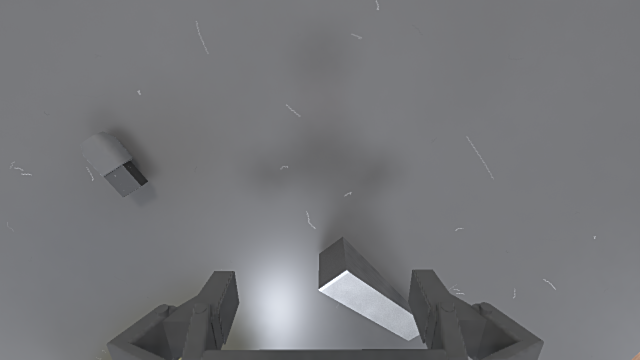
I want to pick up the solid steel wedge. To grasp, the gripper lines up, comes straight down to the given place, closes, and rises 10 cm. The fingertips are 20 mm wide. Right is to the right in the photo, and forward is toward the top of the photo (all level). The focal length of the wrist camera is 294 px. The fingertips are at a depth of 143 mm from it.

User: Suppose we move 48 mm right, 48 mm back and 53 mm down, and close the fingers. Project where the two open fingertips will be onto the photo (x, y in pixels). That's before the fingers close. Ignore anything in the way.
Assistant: (331, 287) and (449, 286)

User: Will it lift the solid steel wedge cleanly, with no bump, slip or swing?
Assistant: Yes.

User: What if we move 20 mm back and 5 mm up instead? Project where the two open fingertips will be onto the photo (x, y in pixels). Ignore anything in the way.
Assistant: (238, 327) and (407, 326)

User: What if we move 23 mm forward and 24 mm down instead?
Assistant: (244, 221) and (402, 219)

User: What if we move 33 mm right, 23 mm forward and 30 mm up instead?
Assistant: (299, 296) and (532, 294)
